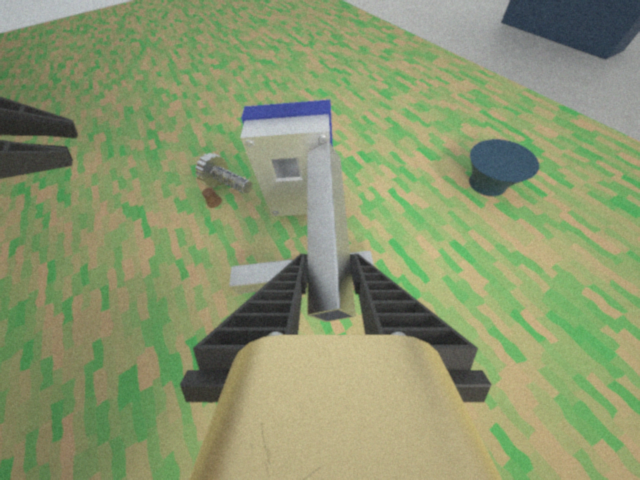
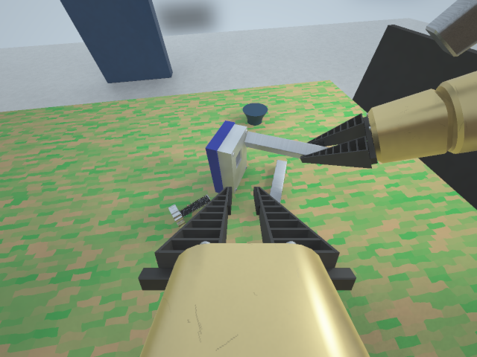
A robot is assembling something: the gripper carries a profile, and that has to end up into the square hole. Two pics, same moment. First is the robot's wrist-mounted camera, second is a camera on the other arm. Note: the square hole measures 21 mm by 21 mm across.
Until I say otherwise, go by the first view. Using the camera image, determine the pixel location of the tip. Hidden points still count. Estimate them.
[324, 156]
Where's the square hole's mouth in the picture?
[286, 170]
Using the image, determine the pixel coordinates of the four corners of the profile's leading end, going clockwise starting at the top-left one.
[306, 153], [328, 141], [341, 158], [320, 169]
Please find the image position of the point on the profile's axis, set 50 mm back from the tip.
[326, 204]
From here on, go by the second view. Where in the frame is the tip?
[247, 139]
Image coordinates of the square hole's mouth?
[238, 158]
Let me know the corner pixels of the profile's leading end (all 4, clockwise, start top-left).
[248, 130], [249, 136], [246, 147], [244, 142]
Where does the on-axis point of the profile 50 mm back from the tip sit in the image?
[277, 145]
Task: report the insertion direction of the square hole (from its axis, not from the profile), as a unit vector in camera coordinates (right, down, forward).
[-0.94, -0.25, 0.24]
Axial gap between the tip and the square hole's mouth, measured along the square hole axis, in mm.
2.0 mm
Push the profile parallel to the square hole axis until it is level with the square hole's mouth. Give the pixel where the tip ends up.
[245, 138]
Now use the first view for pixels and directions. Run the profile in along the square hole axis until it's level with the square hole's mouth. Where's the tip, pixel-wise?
[324, 154]
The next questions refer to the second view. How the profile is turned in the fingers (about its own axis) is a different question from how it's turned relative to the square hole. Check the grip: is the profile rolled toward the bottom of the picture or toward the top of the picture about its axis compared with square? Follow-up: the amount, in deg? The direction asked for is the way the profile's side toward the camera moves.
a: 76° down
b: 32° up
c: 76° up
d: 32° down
d
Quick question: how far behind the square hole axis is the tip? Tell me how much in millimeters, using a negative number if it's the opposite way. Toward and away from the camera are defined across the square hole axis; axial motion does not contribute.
15.1
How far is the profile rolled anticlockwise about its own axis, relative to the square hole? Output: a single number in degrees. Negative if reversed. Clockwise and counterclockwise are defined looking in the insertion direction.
28
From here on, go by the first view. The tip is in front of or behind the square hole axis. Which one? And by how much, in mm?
in front, 18.9 mm
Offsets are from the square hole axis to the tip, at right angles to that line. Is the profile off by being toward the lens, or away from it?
Toward the lens, 18.9 mm.
